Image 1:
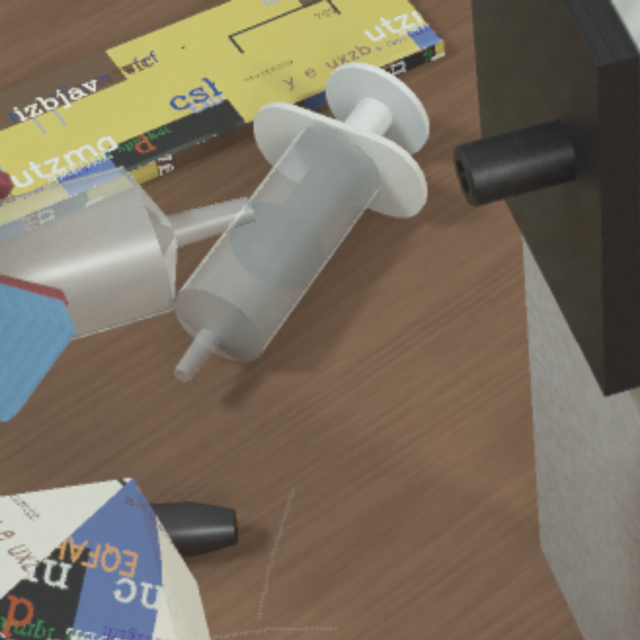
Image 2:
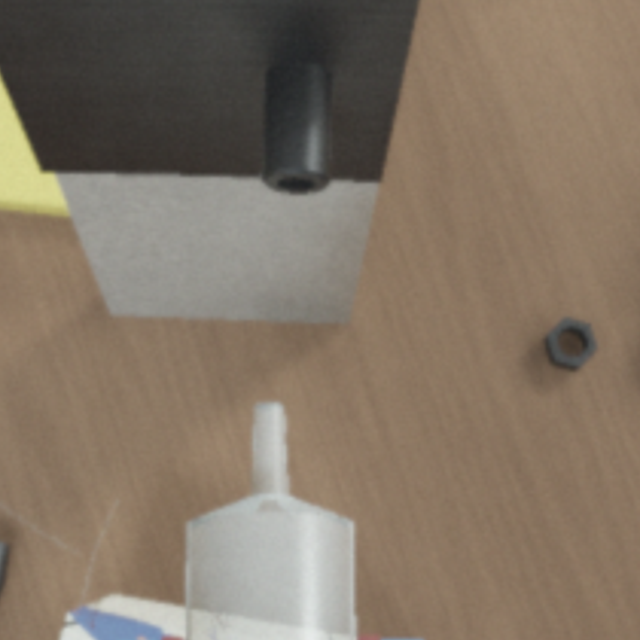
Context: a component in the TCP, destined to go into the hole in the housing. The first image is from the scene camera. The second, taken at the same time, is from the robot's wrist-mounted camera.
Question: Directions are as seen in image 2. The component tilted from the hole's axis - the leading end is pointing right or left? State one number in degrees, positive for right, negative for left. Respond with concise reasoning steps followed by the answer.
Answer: Leading end at (269, 406)
20 mm back along its center line: (270, 590)
If it were straight, that would be at (261, 590)
The difference has a component of 9.1 px right
At about 9.38 px/mm, that's 9.1 / 9.38 = 1.0 mm
Its tail end leans asin(1.0 / 20) = 3° that way, so its leading end points left
=> -3

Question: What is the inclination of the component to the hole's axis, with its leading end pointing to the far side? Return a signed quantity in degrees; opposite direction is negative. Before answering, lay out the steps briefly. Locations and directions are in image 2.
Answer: If it were straight, the component would be seen about 79° from end-on
It's seen about 77° from end-on
Its tail end leans 79 - 77 = 2° to the near side, so its leading end points to the far side
=> 2

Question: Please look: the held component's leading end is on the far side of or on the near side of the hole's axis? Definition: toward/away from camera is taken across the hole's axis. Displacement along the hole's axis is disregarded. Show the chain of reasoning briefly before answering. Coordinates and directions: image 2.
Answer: Image 2: leading end at (269, 406), hole at (295, 184)
Image 1: leading end at (250, 209), hole at (463, 176)
Let g be the gap along the axis, d the offset away from image 2's camera, and s the offset to the right in image 2
s ≈ -2.1 mm
In image 2 it looks 24.1 mm out along the axis: 0.94 g + 0.35 d = 24.1
In image 1 it looks -2.7 mm across the axis (down is positive): 0.68 d + 0.73 s = -2.7
Solving: g = 26.3 mm, d = -1.7 mm
=> near side

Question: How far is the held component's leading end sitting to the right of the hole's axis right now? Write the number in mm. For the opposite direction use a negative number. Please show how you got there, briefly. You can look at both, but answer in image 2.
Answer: Leading end at (269, 406), hole at (295, 184)
Gap along the axis ≈ 26.3 mm
Pushed straight in, it lands at (277, 178)
Its miss has a component of 18.4 px left
Scale that way ≈ 8.83 px/mm
Offset = 18.4 / 8.83 = 2.1 mm
=> -2.1

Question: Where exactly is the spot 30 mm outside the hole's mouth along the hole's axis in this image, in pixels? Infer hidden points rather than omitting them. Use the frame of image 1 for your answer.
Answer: (228, 238)

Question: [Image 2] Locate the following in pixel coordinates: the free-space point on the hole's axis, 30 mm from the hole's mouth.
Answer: (286, 443)

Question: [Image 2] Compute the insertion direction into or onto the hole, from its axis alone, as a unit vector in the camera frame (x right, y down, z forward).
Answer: [0.05, -0.99, 0.14]

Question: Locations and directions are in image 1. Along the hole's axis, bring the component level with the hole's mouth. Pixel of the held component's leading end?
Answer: (456, 156)
